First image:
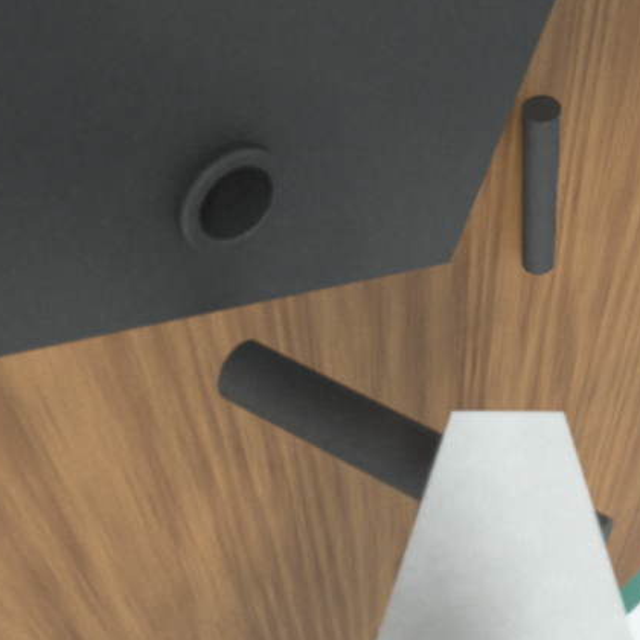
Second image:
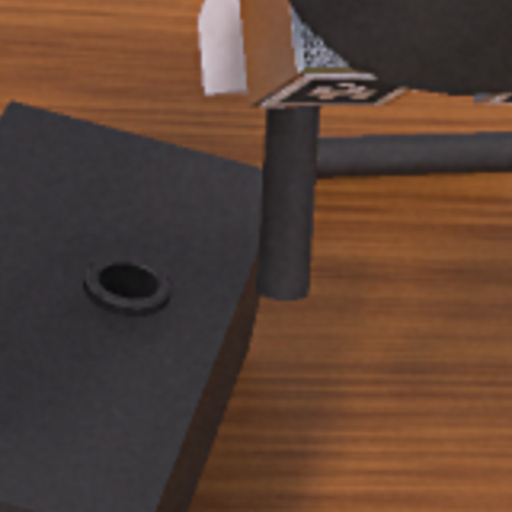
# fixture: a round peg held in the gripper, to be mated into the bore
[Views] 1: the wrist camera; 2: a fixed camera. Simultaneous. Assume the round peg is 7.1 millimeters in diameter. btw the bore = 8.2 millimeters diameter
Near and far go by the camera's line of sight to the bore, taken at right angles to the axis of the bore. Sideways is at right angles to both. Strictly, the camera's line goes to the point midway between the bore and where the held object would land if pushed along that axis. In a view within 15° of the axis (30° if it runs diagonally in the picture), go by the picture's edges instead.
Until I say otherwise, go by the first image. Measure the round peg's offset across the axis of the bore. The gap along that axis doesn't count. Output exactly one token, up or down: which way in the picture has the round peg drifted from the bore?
down

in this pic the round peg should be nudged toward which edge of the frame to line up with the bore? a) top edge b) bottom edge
a

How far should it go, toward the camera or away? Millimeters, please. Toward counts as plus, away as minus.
+16.9 mm

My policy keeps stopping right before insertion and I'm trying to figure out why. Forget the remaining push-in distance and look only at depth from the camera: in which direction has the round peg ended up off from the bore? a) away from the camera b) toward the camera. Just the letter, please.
a

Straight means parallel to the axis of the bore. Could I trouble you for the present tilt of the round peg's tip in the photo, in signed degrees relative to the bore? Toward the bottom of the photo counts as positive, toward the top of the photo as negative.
+15.4°

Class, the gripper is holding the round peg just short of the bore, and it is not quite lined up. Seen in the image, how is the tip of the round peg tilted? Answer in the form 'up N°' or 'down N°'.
down 15.4°

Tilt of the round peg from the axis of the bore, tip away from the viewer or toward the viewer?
toward

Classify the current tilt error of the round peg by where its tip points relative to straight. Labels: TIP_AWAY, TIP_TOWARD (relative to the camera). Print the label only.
TIP_TOWARD
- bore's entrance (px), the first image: [238, 205]
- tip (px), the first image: [240, 369]
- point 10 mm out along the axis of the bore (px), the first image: [303, 263]
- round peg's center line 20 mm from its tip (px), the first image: [392, 448]
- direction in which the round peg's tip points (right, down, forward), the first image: [-0.86, -0.40, 0.31]
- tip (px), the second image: [282, 291]
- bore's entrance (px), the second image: [129, 279]
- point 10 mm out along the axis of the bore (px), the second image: [140, 218]
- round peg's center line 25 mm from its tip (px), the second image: [293, 112]
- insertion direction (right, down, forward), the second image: [-0.17, 0.84, 0.51]
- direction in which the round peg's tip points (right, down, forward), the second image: [-0.05, 0.95, 0.30]
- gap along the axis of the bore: 1.9 mm
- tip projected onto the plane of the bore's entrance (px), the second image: [280, 302]
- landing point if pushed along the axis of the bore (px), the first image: [230, 359]
